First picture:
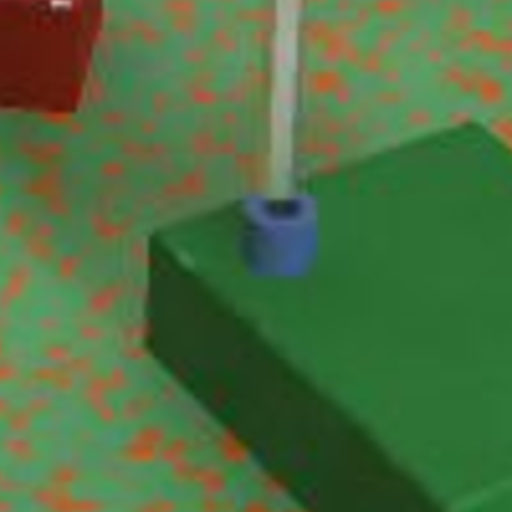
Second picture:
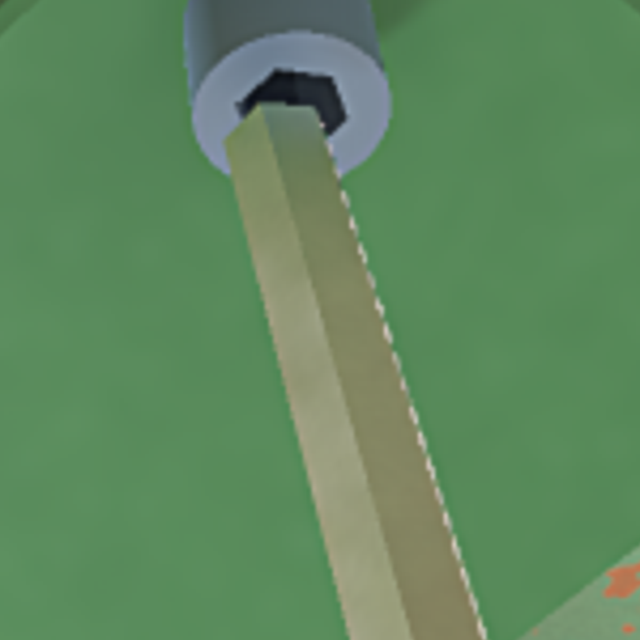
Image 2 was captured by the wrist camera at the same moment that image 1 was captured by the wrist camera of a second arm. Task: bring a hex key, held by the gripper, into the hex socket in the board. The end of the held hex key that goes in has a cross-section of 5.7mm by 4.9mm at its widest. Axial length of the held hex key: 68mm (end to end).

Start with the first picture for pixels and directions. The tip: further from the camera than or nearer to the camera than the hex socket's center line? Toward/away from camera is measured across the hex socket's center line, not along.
Nearer
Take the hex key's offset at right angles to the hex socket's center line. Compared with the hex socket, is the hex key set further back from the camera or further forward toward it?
Further forward
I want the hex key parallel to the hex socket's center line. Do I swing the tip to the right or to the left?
Left
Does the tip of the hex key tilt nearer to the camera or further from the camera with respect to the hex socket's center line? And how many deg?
4° nearer
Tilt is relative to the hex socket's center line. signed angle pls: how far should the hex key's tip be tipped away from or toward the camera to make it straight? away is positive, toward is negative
+4°
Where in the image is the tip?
x=276, y=191
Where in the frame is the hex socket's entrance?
x=280, y=206
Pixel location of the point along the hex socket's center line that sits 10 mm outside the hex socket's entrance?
x=287, y=143
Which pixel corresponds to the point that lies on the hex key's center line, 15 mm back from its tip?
x=281, y=89
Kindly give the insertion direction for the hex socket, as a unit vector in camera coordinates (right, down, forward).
[-0.04, 0.68, 0.73]
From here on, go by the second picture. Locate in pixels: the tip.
x=276, y=141
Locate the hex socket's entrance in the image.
x=292, y=112
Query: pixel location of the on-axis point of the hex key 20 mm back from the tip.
x=351, y=405
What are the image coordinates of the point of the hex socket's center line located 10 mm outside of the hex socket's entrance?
x=313, y=240
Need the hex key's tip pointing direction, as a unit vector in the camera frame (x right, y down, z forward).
[-0.18, -0.44, 0.88]
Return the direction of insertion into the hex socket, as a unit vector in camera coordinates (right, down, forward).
[-0.11, -0.50, 0.86]
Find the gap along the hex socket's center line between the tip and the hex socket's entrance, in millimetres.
3
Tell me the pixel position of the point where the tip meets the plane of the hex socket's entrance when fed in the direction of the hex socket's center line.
x=270, y=103
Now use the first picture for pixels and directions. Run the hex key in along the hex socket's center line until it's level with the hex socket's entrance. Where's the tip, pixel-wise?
x=274, y=210
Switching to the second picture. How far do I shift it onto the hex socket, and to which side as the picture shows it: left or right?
1 mm to the right
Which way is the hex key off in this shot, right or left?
It's off to the left.
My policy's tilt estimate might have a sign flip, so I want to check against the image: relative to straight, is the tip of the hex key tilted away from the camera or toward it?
The tip is tilted away from the camera.
